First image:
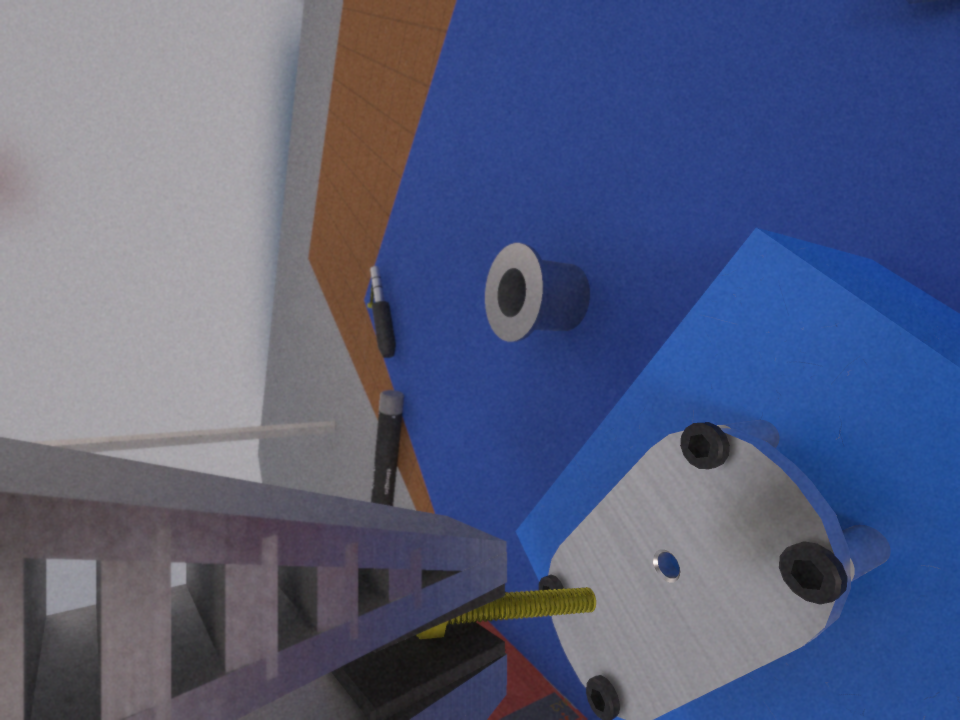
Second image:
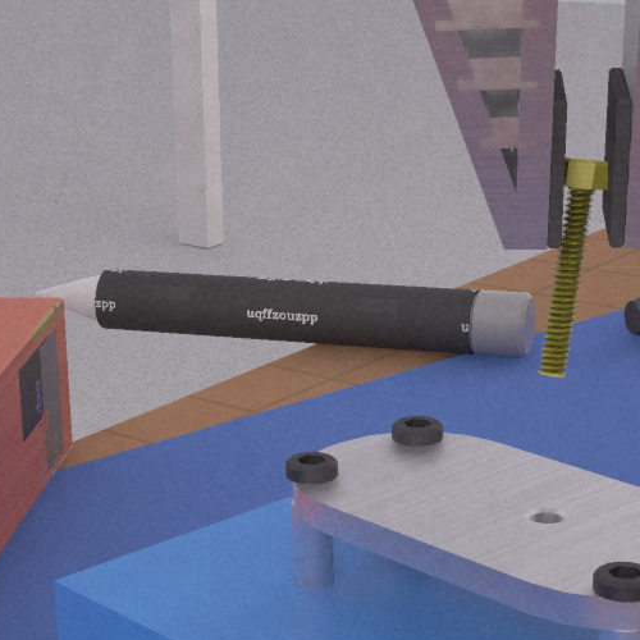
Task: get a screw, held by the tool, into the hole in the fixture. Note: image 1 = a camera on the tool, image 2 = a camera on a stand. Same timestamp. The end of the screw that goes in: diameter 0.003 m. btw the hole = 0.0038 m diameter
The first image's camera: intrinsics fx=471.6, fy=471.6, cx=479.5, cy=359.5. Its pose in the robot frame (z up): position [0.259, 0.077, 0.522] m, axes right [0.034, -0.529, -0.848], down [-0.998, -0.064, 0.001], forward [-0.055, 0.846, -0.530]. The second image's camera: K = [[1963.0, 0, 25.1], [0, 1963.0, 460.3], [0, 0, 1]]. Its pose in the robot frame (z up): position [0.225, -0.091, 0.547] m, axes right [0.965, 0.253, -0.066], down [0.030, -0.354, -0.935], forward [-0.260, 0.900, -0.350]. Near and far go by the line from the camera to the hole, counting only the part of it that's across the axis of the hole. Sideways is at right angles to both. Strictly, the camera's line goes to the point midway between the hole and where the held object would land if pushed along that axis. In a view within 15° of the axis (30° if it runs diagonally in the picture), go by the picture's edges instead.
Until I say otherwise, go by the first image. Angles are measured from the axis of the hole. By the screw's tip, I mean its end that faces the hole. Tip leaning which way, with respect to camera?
Toward the camera.
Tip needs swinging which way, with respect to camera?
Away from the camera.
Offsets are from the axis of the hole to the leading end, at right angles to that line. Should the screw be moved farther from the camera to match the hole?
Yes
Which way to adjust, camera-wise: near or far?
Far.
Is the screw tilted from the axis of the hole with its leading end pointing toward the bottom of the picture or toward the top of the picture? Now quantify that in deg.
down, 11.6 degrees
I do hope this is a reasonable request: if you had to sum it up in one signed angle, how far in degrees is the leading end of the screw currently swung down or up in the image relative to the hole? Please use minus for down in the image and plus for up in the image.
-11.6°
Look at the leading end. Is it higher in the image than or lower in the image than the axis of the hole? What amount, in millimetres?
lower, 0.7 mm
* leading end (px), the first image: [589, 599]
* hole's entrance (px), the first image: [666, 565]
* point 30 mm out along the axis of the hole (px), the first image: [501, 625]
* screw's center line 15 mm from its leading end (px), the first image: [483, 607]
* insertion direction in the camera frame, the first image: [0.85, 0.00, 0.53]
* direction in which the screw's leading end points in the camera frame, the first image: [0.91, 0.13, 0.38]
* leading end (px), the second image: [551, 374]
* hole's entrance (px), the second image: [546, 515]
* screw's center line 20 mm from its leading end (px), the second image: [581, 190]
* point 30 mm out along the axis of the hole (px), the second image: [554, 255]
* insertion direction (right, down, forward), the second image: [0.07, 0.93, 0.35]
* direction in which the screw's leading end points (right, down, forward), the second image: [-0.10, 0.97, 0.22]
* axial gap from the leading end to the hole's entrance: 17.0 mm
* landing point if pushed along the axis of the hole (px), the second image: [547, 519]
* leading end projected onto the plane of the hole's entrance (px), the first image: [673, 568]
